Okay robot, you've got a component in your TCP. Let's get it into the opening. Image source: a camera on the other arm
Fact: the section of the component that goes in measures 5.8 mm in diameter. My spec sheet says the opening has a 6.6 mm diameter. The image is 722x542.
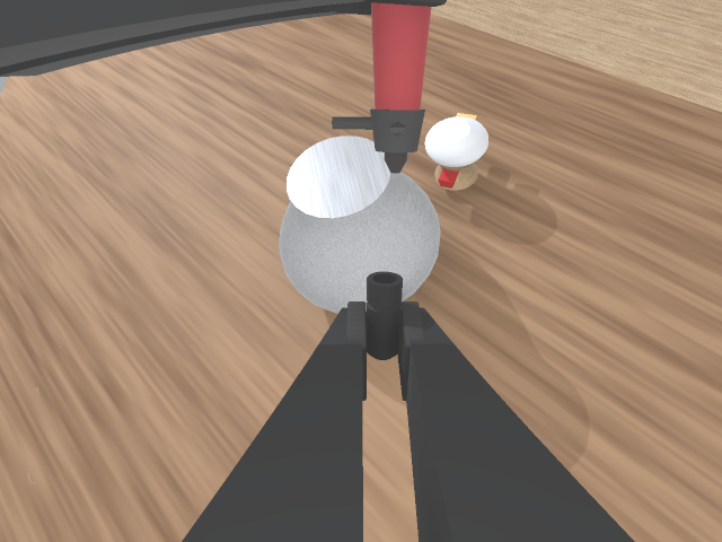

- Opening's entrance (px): x=384, y=278
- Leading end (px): x=395, y=172
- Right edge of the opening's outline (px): x=397, y=279
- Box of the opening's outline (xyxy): [372, 273, 397, 283]
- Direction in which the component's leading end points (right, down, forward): [-0.01, 0.93, 0.36]
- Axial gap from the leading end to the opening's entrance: 28.0 mm
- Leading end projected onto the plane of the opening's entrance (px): x=391, y=275
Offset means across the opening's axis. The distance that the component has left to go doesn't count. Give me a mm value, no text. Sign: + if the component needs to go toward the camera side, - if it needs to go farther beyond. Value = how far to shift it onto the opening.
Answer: 2.1
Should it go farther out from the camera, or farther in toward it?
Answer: Farther in toward the camera, 2.1 mm.
